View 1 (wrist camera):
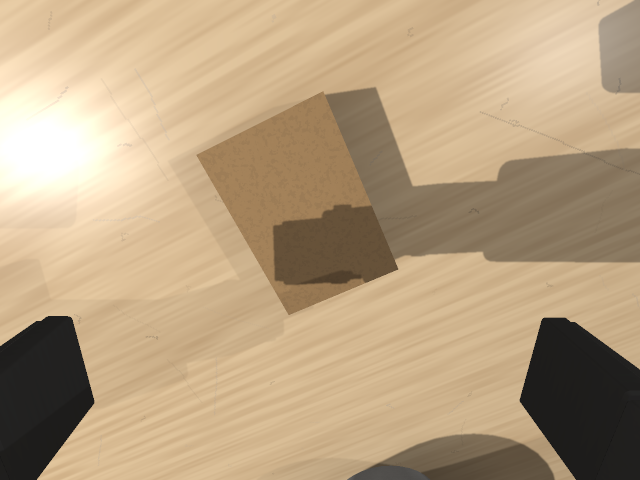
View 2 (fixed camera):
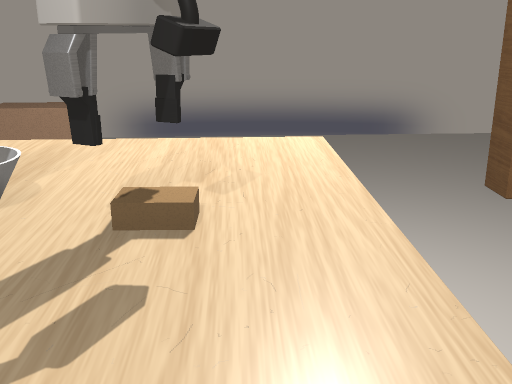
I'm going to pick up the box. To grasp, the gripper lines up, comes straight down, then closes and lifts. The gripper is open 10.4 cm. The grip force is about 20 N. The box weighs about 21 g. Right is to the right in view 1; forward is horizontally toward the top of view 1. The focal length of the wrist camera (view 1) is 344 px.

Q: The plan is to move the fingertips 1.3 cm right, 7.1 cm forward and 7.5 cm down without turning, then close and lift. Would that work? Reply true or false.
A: false

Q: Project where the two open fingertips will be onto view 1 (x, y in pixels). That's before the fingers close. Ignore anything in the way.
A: (202, 64) and (483, 70)

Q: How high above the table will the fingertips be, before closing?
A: 0.5 cm
